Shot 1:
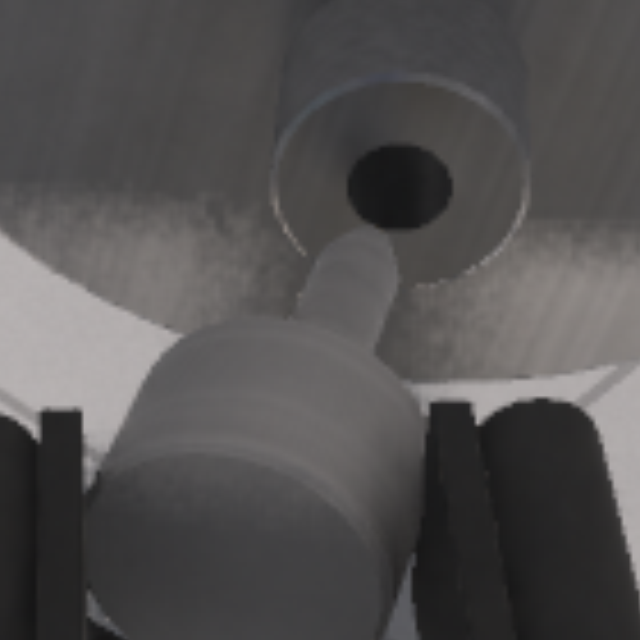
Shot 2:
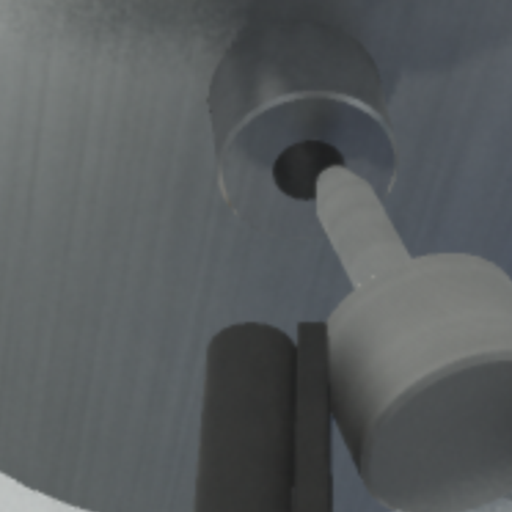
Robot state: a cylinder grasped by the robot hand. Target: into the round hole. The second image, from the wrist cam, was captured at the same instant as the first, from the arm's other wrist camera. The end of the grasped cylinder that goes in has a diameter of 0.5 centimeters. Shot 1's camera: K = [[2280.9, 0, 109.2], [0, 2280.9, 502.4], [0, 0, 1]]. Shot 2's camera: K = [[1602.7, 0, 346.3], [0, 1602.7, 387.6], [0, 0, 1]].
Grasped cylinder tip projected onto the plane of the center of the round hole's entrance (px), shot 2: (327,153)
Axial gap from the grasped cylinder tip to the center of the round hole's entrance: 4 mm
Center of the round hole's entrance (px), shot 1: (399,188)
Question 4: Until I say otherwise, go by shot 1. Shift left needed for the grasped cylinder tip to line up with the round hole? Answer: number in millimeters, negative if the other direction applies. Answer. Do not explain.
-2
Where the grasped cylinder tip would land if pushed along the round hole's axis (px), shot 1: (370,209)
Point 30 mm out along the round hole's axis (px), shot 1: (387,526)
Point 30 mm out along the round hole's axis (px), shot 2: (357,419)
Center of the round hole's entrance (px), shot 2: (309,170)
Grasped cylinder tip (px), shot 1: (368,246)
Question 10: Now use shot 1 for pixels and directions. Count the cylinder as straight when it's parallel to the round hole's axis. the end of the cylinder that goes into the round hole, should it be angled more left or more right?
left
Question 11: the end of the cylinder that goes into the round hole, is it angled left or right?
right
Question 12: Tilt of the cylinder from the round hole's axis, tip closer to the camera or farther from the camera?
Farther
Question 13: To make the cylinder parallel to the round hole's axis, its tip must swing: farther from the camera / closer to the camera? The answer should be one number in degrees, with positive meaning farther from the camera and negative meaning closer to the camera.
-2
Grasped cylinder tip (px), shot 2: (333,180)
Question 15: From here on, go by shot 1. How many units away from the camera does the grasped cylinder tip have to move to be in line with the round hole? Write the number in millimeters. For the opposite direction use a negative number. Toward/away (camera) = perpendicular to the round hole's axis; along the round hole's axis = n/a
-2
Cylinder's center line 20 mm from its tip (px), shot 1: (283,448)
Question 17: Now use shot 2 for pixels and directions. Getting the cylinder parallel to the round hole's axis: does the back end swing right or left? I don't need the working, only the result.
Left
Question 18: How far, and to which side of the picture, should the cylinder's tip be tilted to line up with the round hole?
11° to the right
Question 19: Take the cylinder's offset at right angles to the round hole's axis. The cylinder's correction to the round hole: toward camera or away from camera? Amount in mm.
Away from camera, 1 mm.
